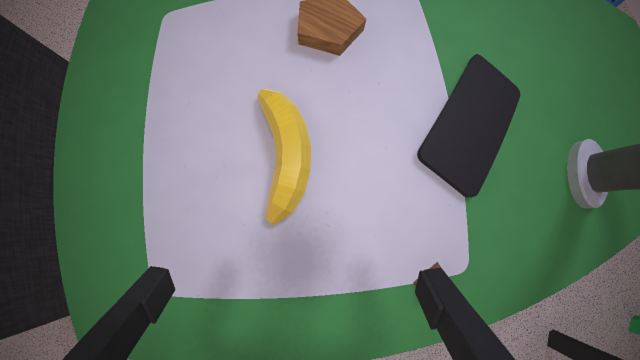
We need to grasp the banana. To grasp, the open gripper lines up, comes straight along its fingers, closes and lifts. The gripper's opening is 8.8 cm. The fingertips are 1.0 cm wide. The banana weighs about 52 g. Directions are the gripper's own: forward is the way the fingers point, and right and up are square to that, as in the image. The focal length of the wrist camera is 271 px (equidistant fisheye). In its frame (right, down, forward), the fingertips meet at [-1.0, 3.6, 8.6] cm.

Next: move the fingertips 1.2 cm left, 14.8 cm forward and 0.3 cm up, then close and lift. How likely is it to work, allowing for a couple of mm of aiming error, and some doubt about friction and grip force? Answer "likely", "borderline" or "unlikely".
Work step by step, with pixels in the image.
Open fingertips: [240, 164] and [344, 162]
Their height above the table: 1.2 cm
Way in: clear.
The fingers overlap it by 1.7 cm from their tips.
Width at the pads: 2.9 cm
Once gripped, the pads press on it about 5° from head-on.
Weight: about 52 g
Center of mass: [286, 149]
The pads can hold that.
Answer: likely
